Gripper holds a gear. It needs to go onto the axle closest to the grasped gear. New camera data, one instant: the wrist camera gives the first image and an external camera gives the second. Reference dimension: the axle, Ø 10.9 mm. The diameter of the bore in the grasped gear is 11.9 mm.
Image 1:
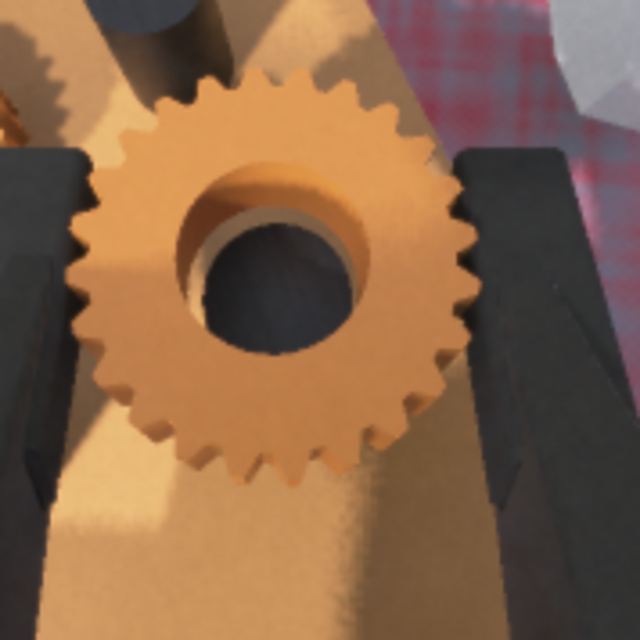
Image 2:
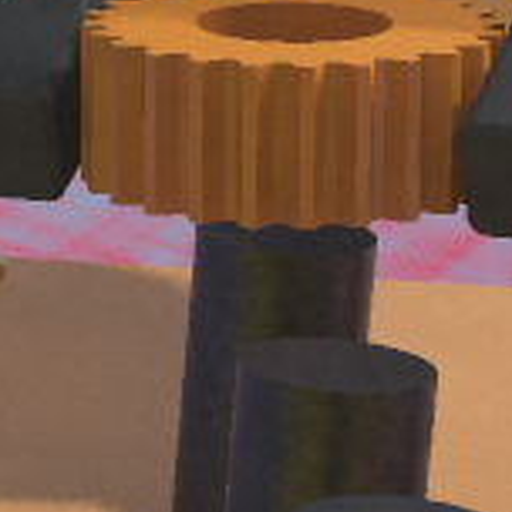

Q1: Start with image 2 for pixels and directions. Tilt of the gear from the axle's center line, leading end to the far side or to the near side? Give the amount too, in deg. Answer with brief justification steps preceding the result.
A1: If it were straight, the gear would be seen about 77° from end-on
It's seen about 76° from end-on
Its tail end leans 77 - 76 = 1° to the near side, so its leading end points to the far side
Answer: 1 deg to the far side
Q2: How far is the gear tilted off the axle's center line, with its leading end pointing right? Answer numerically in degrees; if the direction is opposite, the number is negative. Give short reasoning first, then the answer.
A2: Leading end at [292, 178]
10 mm back along its center line: [293, 15]
If it were straight, that would be at [306, 15]
The difference has a component of 13.0 px left
At about 16.91 px/mm, that's 13.0 / 16.91 = 0.8 mm
Its tail end leans asin(0.8 / 10) = 5° that way, so its leading end points right
Answer: 5
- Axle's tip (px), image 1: [276, 297]
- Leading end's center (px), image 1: [273, 289]
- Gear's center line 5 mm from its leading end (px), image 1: [272, 272]
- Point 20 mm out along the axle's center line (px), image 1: [249, 228]
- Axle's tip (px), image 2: [287, 231]
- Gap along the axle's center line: 3.3 mm
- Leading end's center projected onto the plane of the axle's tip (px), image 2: [287, 231]
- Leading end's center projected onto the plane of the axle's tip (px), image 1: [276, 298]
